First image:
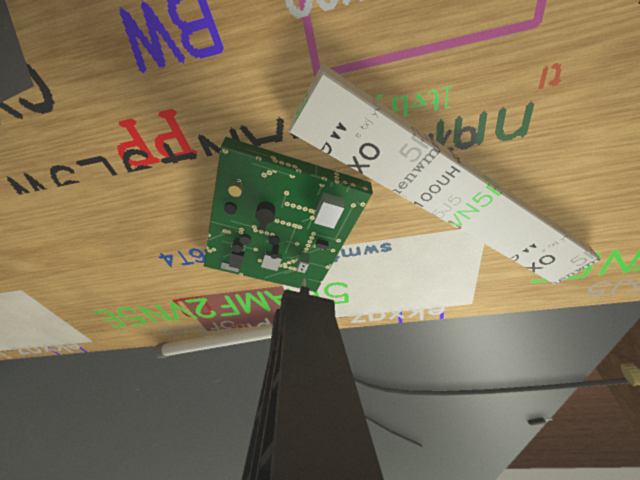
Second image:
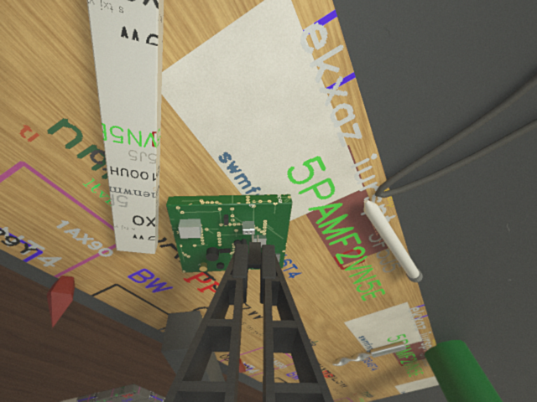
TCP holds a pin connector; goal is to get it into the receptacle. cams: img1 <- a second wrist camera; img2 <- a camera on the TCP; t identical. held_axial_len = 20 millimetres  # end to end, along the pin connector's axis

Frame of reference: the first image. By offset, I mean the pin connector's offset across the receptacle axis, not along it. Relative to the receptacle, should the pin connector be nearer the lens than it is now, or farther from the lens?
Nearer
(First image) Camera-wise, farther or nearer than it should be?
Farther
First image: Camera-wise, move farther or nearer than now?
Nearer
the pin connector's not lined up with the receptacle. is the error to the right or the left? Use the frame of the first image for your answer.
to the right
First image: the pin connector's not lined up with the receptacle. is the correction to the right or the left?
to the left
